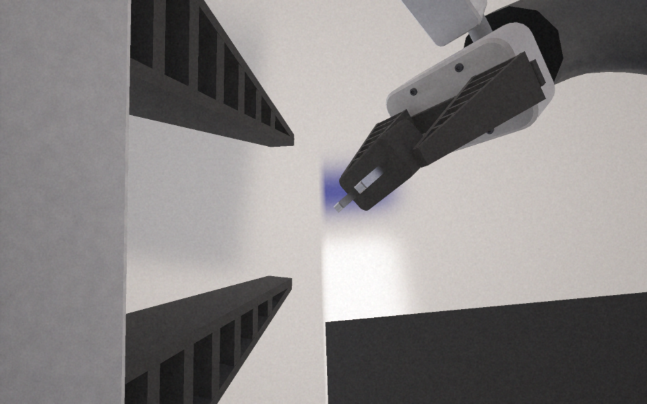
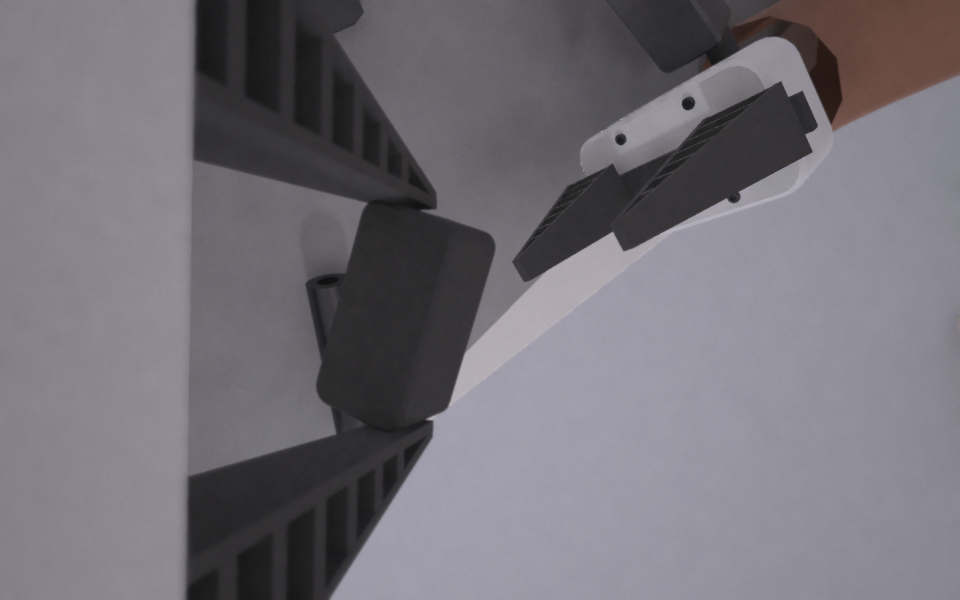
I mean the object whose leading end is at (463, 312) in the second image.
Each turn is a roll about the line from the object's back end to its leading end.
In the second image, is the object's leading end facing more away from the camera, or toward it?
Away

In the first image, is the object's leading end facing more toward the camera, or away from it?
Toward

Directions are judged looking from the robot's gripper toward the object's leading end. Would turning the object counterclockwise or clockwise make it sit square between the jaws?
Counterclockwise

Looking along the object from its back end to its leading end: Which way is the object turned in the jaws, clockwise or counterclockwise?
Clockwise
